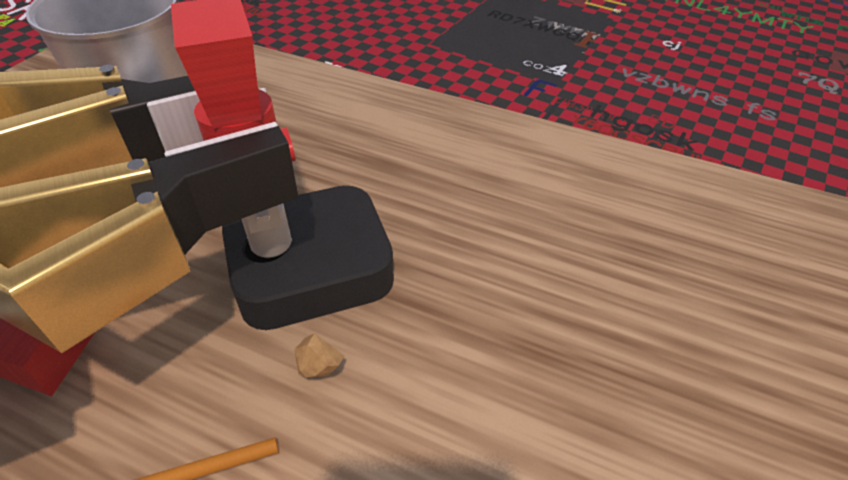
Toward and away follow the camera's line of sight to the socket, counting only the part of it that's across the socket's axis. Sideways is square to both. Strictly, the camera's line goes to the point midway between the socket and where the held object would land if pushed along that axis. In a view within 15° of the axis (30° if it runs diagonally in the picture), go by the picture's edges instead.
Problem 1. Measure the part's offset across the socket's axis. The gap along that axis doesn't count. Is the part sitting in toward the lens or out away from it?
in

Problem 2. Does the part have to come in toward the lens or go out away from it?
out

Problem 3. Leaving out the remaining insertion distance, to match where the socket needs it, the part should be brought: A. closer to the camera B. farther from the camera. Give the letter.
B

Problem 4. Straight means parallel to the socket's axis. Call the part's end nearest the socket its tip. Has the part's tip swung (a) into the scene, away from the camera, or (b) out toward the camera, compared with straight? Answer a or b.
b

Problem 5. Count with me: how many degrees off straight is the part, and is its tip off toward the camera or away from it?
2 degrees, toward the camera.

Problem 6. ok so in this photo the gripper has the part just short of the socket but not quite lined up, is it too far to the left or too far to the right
too far to the right

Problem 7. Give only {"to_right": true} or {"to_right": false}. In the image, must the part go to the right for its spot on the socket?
{"to_right": false}

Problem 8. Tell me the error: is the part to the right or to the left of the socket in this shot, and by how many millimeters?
To the right, 2.2 millimeters
